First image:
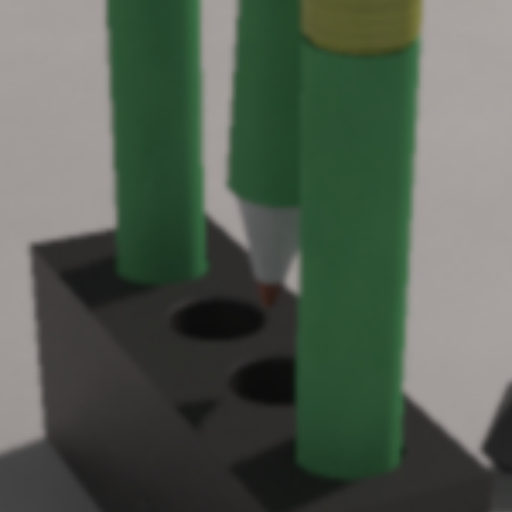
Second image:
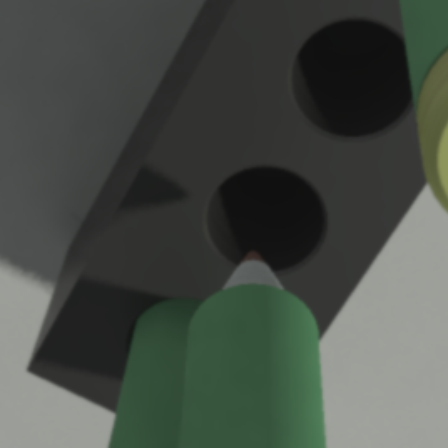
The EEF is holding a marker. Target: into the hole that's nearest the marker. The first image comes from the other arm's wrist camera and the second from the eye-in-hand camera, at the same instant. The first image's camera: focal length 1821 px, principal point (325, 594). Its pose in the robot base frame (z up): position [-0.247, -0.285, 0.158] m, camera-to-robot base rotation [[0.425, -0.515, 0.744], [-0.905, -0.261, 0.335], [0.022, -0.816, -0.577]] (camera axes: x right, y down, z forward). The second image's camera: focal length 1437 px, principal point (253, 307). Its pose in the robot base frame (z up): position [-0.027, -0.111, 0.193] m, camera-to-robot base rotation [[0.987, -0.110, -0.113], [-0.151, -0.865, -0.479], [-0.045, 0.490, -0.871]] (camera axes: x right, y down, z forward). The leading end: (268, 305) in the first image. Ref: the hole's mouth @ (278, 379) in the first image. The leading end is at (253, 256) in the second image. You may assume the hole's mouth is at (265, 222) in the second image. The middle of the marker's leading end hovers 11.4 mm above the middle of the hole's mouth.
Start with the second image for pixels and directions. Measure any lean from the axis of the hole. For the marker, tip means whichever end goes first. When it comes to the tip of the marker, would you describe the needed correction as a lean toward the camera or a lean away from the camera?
Away
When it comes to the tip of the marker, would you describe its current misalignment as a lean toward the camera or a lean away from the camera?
Toward
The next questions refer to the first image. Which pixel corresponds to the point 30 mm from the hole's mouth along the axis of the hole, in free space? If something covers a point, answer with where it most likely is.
(280, 176)
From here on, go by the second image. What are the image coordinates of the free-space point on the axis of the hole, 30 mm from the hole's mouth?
(254, 349)
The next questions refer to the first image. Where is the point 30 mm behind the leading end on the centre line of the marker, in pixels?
(285, 91)
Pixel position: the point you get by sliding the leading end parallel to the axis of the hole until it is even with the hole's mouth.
(268, 379)
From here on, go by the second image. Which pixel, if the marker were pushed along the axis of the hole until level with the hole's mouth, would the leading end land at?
(257, 213)
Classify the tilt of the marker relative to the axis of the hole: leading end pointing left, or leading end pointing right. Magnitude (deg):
left, 3 degrees
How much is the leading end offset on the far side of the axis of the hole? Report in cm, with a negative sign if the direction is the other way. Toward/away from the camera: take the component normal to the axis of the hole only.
-0.10
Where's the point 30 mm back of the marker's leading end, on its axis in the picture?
(253, 413)
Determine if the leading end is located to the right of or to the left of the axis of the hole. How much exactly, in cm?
left, 0.10 cm
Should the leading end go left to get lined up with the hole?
no
